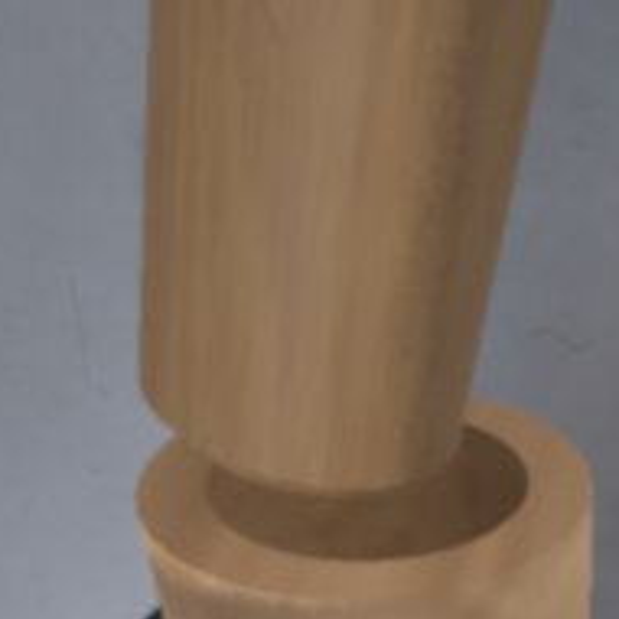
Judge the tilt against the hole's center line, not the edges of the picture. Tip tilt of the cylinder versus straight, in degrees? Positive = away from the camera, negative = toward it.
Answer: +4.3°
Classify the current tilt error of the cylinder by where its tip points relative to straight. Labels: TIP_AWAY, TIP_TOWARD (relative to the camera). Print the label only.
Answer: TIP_AWAY
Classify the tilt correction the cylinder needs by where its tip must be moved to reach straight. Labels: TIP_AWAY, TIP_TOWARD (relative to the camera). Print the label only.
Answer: TIP_TOWARD
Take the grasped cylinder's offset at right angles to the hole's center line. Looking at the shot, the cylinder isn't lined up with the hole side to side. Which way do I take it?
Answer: Right
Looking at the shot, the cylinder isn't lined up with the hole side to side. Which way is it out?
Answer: Left
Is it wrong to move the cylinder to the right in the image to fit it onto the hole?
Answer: No
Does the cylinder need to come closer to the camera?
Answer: Yes.
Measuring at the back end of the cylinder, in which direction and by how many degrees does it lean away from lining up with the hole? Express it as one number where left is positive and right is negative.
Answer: -13.5°
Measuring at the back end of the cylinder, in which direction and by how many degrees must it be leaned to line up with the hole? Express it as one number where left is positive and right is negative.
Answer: +13.5°
